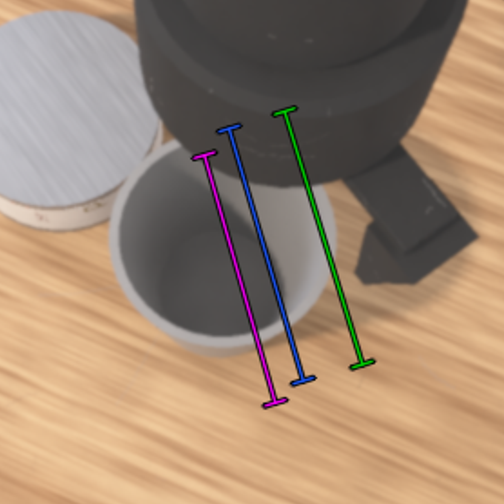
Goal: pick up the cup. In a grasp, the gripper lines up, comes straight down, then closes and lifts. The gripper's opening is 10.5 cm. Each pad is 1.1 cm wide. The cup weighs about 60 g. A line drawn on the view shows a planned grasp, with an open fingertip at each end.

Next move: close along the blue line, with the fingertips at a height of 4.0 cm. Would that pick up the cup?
Yes.
